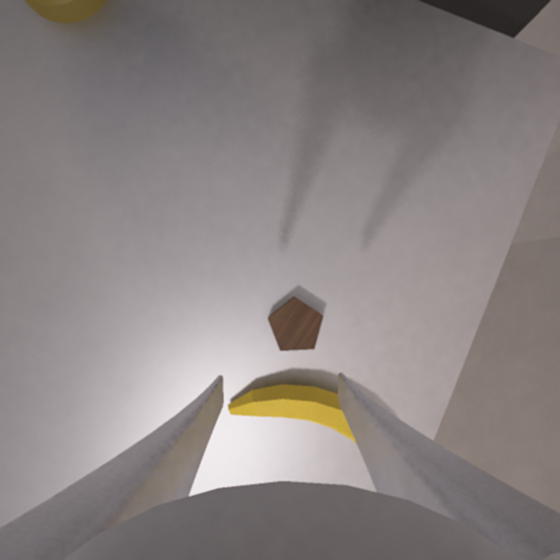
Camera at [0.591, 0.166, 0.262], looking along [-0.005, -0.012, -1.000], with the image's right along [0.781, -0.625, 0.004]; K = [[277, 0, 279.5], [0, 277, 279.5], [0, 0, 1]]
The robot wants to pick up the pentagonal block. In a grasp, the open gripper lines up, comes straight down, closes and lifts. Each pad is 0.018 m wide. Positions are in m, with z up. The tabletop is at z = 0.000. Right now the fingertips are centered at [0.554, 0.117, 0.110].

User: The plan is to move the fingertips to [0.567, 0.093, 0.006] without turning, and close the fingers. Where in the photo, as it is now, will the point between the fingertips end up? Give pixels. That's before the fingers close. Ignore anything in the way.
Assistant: [307, 354]

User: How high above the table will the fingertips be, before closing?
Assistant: 0.006 m

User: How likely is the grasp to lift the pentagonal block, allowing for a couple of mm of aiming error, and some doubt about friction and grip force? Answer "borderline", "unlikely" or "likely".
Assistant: unlikely

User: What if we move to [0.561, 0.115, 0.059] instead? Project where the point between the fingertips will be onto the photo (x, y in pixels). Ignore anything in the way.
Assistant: [290, 357]

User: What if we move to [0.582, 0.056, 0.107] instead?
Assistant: [388, 438]

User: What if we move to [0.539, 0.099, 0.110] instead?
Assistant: [280, 431]
